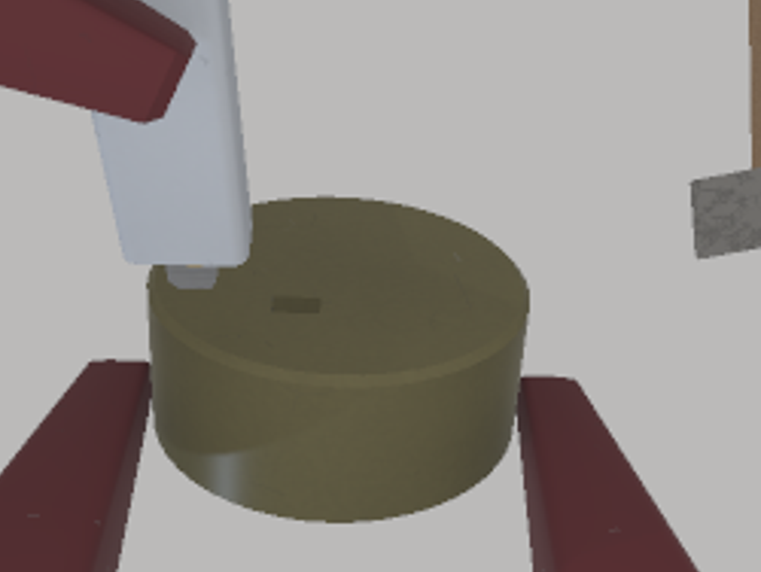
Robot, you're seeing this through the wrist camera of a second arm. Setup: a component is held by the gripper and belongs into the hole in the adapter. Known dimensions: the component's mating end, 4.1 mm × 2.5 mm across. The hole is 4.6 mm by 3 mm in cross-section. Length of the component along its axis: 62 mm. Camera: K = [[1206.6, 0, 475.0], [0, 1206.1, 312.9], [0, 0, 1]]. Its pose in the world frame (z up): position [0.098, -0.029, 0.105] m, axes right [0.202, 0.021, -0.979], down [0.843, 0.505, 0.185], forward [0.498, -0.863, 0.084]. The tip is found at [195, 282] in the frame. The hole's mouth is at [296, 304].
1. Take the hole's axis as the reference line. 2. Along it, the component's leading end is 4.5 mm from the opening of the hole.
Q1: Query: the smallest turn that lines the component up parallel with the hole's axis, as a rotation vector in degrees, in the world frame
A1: [-6, -2, 18]
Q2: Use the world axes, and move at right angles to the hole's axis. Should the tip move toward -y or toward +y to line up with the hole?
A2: -y
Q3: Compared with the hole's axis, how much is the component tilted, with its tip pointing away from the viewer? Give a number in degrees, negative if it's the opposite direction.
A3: 19
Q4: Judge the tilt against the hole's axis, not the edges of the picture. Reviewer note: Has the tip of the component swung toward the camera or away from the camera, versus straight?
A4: The tip has swung 19° away from the camera.
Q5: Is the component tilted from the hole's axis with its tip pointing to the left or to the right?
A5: right
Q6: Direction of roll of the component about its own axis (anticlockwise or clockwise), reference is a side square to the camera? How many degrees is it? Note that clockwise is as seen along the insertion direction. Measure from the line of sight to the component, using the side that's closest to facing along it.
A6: Can't tell exactly from this view: somewhere between 37 deg clockwise and 7 deg clockwise. A closer look or another angle would help.
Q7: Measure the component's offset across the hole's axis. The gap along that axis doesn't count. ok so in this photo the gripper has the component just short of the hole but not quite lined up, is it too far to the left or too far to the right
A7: too far to the left
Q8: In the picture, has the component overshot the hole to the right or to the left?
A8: It has overshot to the left.
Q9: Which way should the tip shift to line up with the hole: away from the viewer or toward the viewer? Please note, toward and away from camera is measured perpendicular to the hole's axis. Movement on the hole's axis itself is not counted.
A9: away
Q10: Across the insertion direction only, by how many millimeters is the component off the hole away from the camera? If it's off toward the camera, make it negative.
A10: -3.8 mm
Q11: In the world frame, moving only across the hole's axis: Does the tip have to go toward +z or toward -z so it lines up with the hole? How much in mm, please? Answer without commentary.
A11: -z, 8.1 mm
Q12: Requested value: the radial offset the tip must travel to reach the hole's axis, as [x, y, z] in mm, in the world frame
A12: [2.5, -5.1, -8.1]
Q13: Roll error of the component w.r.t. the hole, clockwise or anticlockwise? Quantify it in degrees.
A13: Unclear from this view: probably between 11 deg clockwise and 20 deg anticlockwise. I'd look again from closer, or from another side.
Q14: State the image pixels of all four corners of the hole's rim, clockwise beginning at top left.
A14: [273, 296], [321, 298], [320, 314], [270, 311]
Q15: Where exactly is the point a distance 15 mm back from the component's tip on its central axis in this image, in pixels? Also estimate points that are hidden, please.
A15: [175, 156]
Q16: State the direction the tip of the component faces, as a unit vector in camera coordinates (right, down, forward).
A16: [-0.07, 0.65, 0.76]
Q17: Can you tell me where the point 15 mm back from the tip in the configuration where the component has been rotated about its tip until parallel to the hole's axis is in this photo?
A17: [191, 124]
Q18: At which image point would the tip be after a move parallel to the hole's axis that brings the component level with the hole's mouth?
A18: [196, 326]
